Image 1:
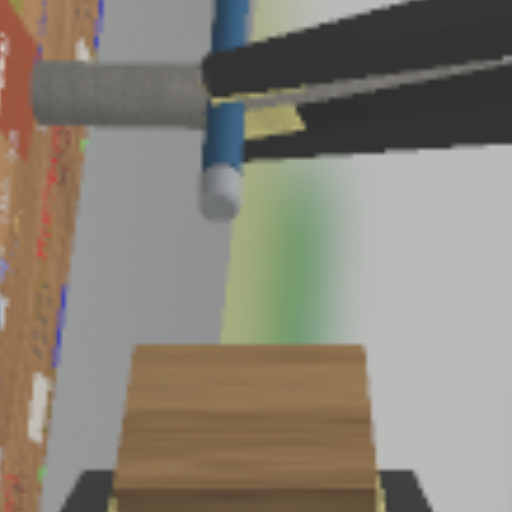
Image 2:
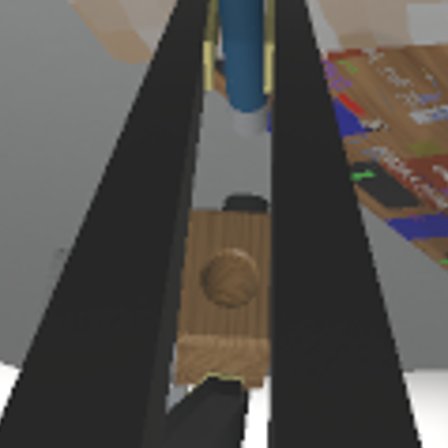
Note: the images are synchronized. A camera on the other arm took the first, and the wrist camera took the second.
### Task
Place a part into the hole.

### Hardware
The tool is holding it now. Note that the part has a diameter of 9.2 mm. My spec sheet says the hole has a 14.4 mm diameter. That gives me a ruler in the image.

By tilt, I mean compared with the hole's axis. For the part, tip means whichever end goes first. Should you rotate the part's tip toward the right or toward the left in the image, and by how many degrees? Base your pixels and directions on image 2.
Toward the left, 7°

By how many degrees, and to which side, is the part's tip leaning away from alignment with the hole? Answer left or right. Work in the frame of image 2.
7 degrees, right

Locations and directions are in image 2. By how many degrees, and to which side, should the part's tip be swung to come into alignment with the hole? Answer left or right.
7 degrees, left

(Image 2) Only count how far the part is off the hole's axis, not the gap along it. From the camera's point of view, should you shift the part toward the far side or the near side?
The near side

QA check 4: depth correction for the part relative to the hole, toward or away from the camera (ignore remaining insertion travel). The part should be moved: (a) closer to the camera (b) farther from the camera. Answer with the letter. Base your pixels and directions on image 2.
a

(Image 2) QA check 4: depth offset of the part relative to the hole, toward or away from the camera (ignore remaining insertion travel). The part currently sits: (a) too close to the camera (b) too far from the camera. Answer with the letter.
b
